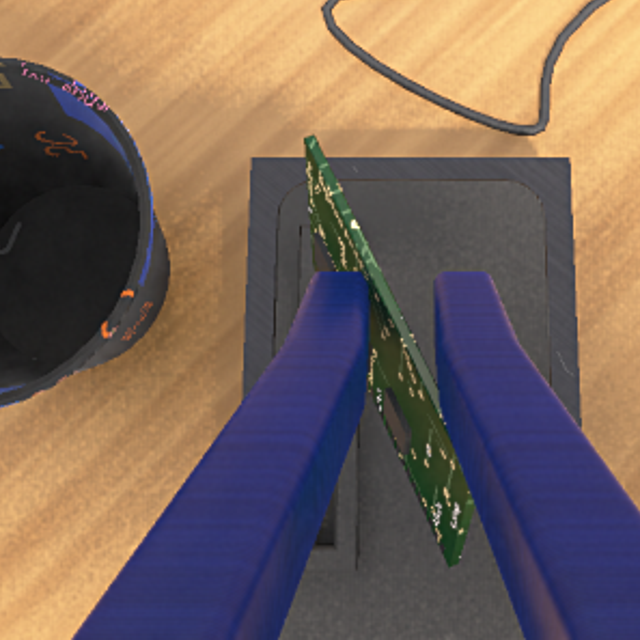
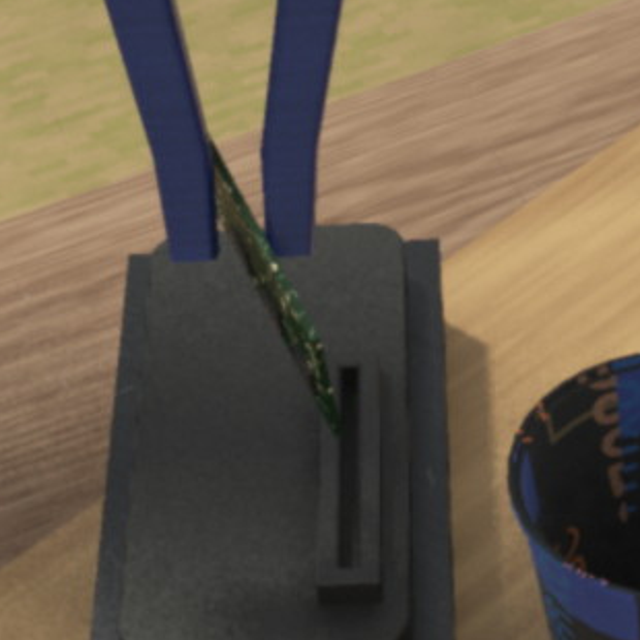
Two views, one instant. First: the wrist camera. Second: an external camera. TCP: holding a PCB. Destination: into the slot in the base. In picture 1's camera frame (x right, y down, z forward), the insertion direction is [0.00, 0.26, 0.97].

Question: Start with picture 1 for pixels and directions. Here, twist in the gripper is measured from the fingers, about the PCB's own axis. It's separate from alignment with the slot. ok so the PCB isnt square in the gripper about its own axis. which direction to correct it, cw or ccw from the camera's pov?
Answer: cw
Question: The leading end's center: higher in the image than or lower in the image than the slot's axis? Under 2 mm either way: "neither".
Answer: Lower
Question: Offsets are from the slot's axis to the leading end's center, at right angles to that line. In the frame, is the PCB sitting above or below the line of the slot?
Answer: Below
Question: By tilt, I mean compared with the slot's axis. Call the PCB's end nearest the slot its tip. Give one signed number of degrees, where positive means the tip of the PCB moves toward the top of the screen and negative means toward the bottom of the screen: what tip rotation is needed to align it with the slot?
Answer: 20.8
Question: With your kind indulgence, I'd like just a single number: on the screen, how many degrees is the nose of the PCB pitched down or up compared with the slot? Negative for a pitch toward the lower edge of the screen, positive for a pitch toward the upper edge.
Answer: -20.8°
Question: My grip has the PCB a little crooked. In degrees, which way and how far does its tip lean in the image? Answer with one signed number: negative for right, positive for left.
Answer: 1.8°
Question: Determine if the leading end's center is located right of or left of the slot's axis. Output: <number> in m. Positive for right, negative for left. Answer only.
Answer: 0.0110
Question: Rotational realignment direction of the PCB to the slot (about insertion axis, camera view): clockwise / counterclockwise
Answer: clockwise
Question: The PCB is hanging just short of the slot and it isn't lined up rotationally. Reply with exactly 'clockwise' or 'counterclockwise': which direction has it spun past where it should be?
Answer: counterclockwise
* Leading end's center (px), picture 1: (379, 403)
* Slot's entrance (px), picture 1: (326, 391)
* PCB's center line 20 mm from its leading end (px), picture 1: (382, 351)
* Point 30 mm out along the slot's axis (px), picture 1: (314, 387)
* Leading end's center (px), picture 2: (277, 320)
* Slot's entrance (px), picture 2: (348, 460)
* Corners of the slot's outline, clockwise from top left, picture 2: (340, 364), (357, 363), (357, 565), (339, 566)
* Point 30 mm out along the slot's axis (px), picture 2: (337, 349)
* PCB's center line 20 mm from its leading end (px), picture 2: (264, 270)
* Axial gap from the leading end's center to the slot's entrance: 0.0356 m
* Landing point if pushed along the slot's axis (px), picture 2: (293, 454)
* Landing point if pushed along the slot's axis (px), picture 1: (383, 405)
